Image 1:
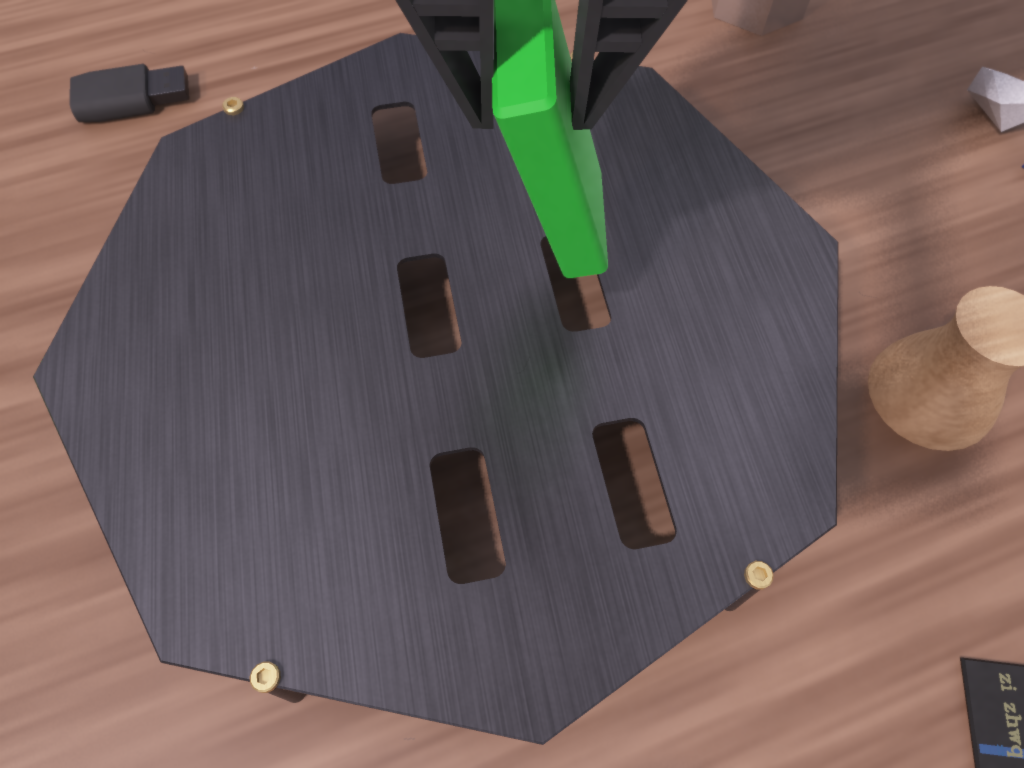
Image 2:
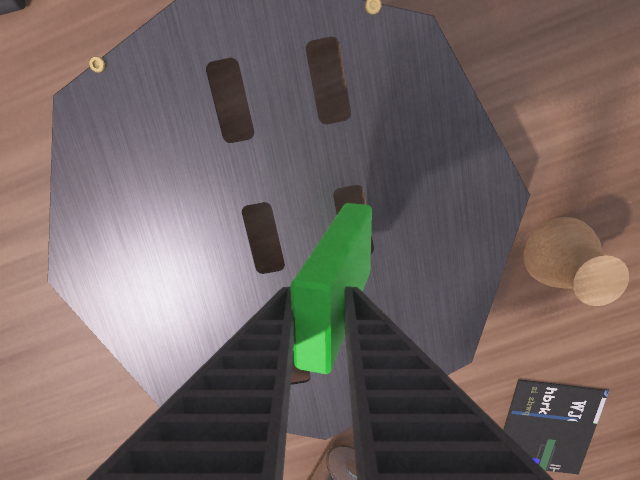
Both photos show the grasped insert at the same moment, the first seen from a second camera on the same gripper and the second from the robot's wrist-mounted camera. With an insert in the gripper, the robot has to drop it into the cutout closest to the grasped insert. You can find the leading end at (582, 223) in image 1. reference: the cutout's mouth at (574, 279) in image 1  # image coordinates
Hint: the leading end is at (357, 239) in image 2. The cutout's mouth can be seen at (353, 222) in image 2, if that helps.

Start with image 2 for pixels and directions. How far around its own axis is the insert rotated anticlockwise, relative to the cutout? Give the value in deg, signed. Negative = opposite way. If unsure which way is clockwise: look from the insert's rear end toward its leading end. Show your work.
Across its leading end, its midline runs from (346, 238) to (368, 240)
Matched to the cutout, that would run from (346, 239) to (368, 238)
So it's rolled about 11° clockwise
So: -11
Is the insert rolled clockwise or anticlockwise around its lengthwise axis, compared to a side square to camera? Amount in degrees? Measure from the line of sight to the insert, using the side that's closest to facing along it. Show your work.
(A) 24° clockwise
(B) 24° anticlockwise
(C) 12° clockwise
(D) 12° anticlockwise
Across its leading end, its midline runs from (346, 238) to (368, 240)
Square to the camera, that would run from (347, 234) to (367, 244)
So it's rolled about 24° anticlockwise
So: B
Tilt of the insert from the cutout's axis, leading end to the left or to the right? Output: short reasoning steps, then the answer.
Leading end at (357, 239)
50 mm back along its center line: (319, 313)
If it were straight, that would be at (368, 296)
The difference has a component of 52.0 px to the left
At about 3.68 px/mm, that's 52.0 / 3.68 = 14.1 mm
Its rear end leans asin(14.1 / 50) = 16° that way, so its leading end points to the right
So: right
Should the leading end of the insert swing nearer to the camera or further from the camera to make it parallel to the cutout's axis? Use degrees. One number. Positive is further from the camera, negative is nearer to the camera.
4
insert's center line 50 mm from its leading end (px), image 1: (532, 76)
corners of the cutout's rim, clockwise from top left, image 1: (538, 236), (584, 229), (614, 325), (564, 333)
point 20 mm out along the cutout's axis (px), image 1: (581, 230)
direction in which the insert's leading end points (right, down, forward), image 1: [0.26, 0.33, 0.91]
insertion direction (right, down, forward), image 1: [0.00, 0.46, 0.89]
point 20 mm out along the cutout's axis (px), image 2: (356, 237)
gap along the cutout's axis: 22.3 mm
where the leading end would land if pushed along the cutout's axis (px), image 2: (354, 222)
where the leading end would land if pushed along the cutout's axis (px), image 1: (575, 279)
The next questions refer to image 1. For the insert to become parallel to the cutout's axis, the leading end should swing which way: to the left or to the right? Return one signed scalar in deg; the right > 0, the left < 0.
-14
